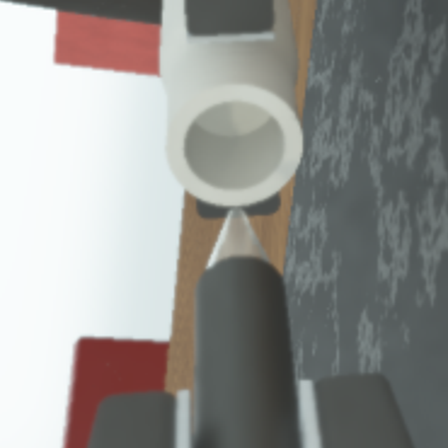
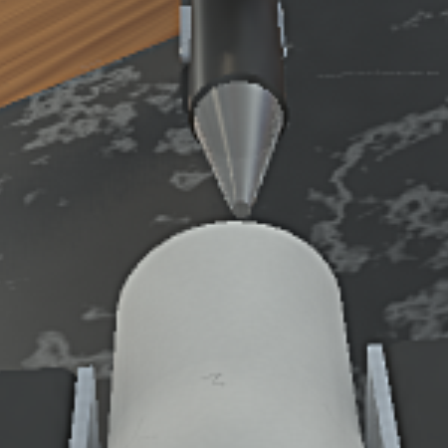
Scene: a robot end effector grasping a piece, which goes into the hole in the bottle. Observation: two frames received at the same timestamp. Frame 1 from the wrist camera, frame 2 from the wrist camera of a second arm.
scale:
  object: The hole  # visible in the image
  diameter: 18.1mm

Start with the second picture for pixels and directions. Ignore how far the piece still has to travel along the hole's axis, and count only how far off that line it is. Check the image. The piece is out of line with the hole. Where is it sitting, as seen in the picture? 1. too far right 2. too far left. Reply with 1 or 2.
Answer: 1
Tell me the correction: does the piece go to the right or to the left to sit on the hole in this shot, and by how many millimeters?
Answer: To the left, 2 millimeters
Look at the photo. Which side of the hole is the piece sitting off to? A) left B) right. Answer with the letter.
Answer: B
